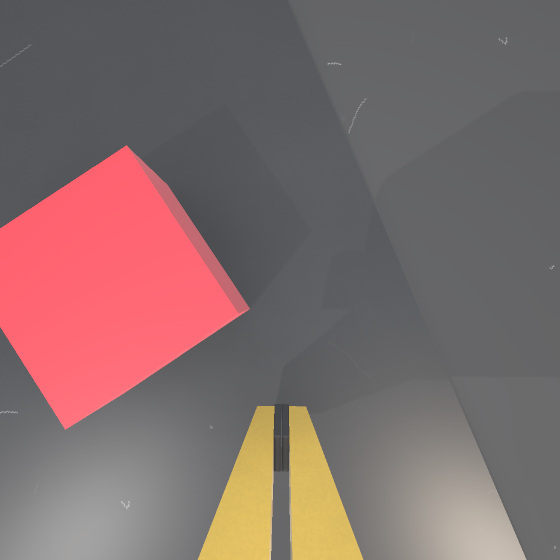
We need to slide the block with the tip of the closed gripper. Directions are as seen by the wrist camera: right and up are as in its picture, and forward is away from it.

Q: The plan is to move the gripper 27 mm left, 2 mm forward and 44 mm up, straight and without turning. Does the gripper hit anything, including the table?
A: Yes

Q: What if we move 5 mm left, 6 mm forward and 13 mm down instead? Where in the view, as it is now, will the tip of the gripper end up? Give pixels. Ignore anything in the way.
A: (266, 452)

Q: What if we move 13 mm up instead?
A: (281, 377)
